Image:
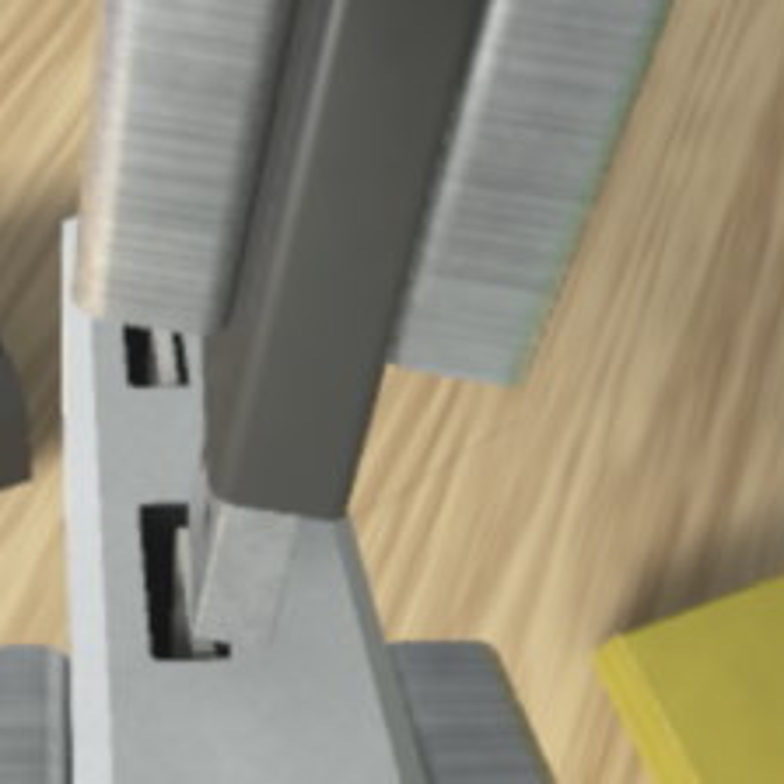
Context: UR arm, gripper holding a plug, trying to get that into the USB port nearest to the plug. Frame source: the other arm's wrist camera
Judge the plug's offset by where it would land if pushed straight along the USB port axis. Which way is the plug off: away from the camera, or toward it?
toward

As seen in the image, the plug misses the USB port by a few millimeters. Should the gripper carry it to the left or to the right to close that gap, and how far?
To the left, 2.7 mm

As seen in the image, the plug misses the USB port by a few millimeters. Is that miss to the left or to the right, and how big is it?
To the right, 2.7 mm

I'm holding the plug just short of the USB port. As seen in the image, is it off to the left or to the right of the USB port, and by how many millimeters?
To the right, 2.7 mm

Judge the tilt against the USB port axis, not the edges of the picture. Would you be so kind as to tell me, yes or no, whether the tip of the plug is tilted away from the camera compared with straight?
No

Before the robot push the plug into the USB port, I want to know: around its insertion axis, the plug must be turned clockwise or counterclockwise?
Counterclockwise

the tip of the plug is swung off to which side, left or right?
left

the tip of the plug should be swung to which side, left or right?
right
